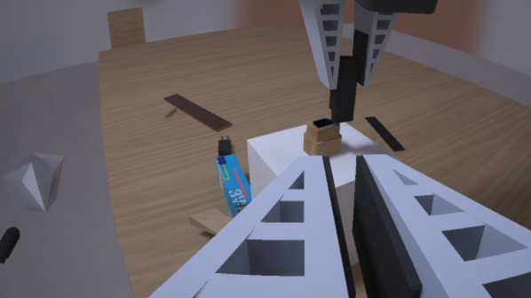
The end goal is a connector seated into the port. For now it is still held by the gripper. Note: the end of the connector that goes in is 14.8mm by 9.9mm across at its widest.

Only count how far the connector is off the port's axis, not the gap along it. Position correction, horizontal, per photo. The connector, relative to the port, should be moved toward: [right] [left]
Left
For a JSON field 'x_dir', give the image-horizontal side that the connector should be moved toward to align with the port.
left
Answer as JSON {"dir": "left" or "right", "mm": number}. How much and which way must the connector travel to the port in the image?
{"dir": "left", "mm": 12.3}
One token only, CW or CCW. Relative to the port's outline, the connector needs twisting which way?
CCW
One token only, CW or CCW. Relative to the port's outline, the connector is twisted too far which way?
CW
